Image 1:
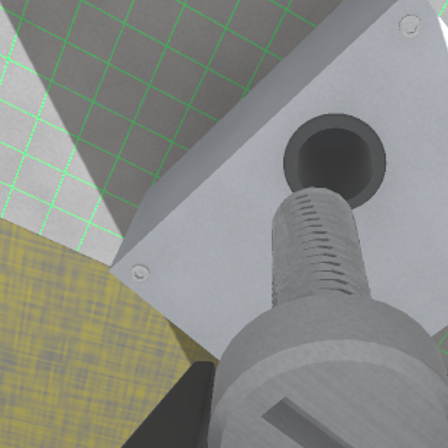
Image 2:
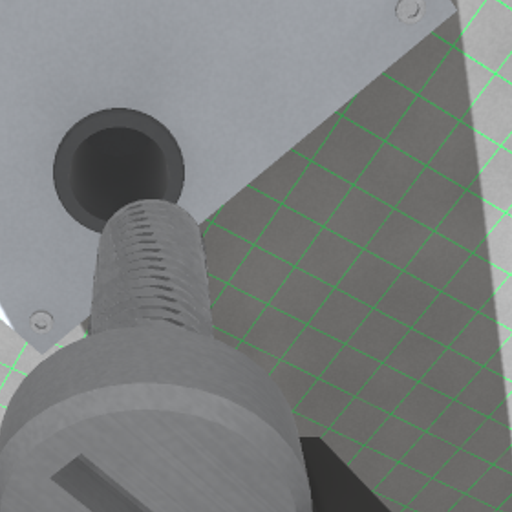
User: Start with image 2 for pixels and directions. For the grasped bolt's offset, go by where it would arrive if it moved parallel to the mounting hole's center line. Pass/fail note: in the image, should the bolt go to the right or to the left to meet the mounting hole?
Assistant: To the left
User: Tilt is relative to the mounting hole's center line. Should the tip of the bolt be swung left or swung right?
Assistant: It should be swung left.
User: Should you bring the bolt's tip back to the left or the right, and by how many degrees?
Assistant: The left, 2.2°
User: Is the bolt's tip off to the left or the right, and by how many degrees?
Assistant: The right, 2.2°
